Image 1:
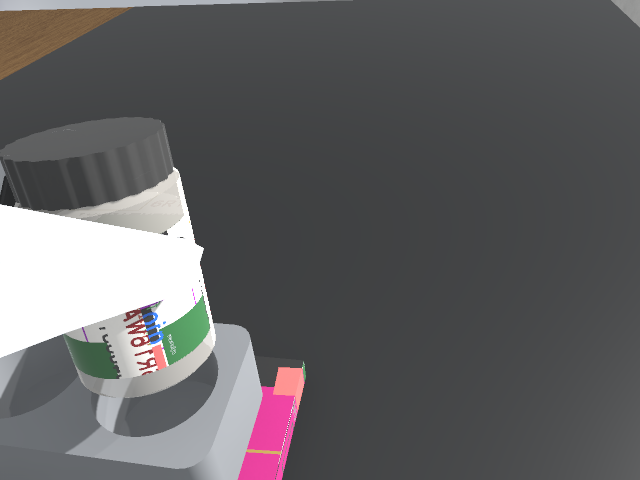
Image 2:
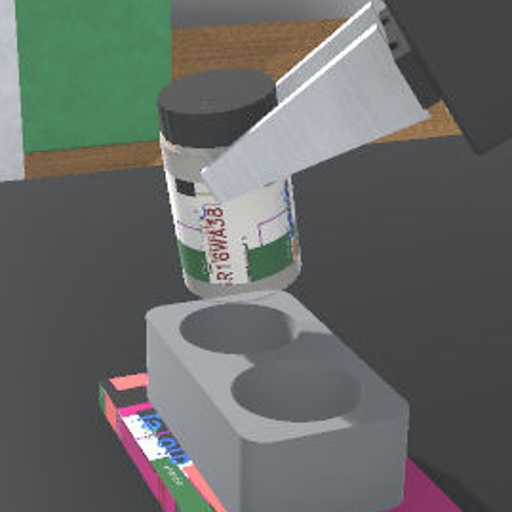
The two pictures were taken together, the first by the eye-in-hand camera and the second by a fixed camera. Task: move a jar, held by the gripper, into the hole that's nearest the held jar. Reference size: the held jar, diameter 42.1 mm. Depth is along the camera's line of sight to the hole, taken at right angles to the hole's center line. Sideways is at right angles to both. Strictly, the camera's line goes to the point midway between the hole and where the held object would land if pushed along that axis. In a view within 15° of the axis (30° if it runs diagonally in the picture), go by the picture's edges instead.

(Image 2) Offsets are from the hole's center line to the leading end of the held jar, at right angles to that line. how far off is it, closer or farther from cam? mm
farther, 5.6 mm

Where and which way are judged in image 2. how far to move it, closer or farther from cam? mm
closer, 5.6 mm

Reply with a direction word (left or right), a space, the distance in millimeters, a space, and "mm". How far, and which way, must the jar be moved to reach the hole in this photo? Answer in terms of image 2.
left 1.2 mm

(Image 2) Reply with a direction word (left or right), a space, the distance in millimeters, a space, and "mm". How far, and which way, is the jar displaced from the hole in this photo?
right 1.2 mm

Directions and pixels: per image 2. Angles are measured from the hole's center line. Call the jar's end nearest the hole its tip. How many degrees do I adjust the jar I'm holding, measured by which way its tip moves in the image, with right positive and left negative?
-8°

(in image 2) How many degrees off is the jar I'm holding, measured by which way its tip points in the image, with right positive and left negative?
8°

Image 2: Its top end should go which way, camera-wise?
Away from the camera.

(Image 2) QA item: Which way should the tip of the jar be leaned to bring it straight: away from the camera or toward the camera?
The tip should be leaned 7° toward the camera.

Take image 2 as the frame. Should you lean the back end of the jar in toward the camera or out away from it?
away
